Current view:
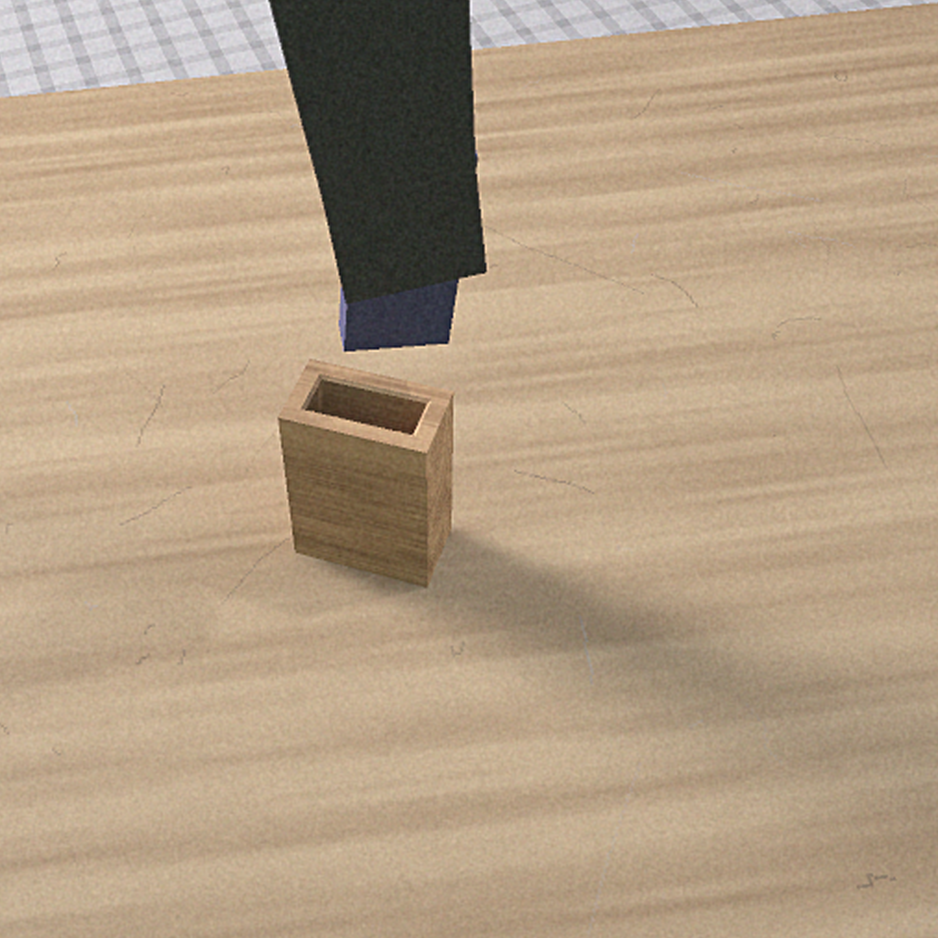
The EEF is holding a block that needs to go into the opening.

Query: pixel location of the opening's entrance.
[366, 404]

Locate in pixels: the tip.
[393, 335]

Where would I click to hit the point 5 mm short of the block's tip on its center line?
[395, 313]

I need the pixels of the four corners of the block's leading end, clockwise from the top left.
[338, 326], [441, 318], [448, 345], [343, 353]

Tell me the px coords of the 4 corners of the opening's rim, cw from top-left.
[321, 376], [427, 400], [412, 432], [305, 407]

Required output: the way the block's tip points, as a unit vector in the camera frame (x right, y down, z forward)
[-0.04, 0.59, 0.80]

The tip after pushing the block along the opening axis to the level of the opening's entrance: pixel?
[394, 382]

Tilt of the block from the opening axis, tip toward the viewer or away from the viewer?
Away

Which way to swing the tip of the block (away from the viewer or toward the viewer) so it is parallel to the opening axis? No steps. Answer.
Toward

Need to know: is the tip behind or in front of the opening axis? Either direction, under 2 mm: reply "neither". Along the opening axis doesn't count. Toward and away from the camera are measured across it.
Behind

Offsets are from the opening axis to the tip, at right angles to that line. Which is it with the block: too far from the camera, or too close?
Too far from the camera, 4.6 mm.

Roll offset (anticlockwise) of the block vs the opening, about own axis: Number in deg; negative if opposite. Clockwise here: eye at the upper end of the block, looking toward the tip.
+28

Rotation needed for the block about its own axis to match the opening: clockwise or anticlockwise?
Clockwise

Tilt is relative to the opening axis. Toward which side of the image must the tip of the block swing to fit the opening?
Right

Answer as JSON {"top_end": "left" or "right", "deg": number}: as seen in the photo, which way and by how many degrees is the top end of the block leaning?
{"top_end": "right", "deg": 5}
